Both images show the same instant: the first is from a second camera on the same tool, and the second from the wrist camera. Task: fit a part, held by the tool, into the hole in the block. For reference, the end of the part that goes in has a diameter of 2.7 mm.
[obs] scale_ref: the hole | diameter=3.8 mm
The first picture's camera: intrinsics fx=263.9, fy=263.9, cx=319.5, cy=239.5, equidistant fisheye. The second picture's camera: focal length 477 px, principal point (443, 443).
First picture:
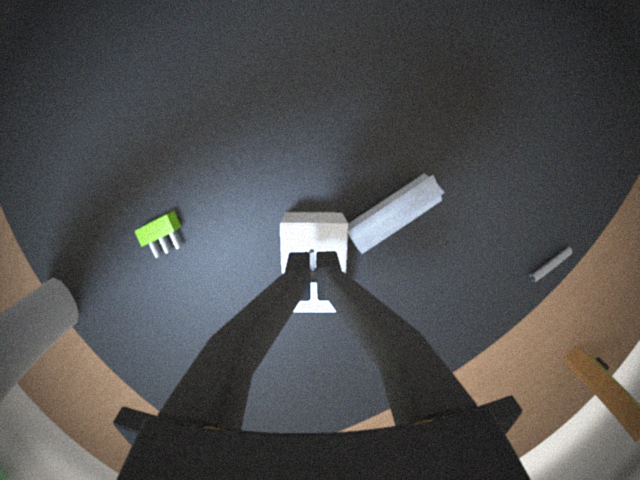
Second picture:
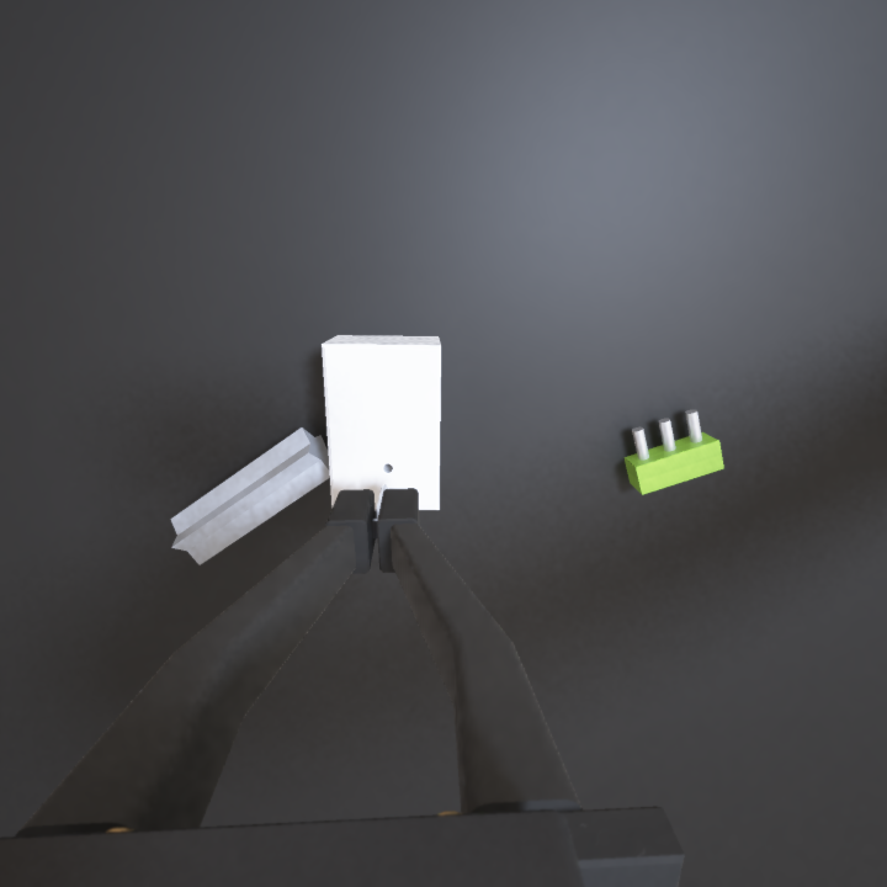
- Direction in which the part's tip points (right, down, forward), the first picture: [-0.04, -0.30, 0.95]
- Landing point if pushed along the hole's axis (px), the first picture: (312, 247)
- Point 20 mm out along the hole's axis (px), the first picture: (312, 263)
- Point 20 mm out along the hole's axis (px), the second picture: (383, 490)
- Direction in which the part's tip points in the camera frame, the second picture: [-0.03, -0.31, 0.95]
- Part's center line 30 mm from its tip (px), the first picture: (313, 274)
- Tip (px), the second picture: (385, 484)
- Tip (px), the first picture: (312, 252)
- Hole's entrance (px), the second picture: (387, 468)
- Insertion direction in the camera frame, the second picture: [-0.04, -0.31, 0.95]
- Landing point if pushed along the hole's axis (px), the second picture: (387, 474)
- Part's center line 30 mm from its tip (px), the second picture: (377, 523)
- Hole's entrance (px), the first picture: (312, 251)
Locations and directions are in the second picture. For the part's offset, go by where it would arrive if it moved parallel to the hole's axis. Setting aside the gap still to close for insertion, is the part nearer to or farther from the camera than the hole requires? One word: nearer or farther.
farther
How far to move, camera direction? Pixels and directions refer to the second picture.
2.4 mm toward the camera.
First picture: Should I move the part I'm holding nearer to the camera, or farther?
I should move it farther.
